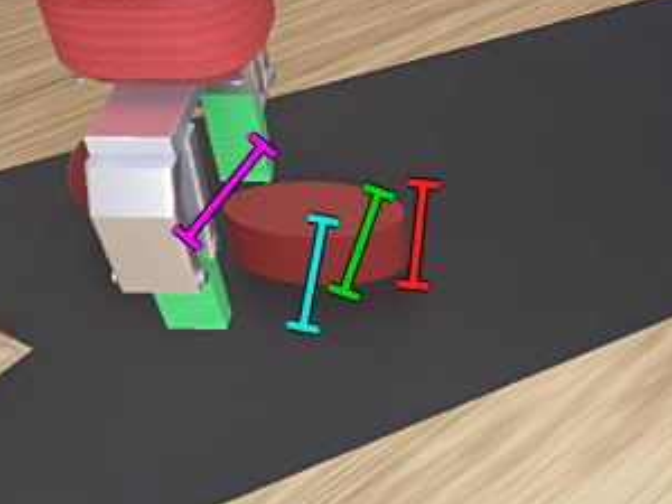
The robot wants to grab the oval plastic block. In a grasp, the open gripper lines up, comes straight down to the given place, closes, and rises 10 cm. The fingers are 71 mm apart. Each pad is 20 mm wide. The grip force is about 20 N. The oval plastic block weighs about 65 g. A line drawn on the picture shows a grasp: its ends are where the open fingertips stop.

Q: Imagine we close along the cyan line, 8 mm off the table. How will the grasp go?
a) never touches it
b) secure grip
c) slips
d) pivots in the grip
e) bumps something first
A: e
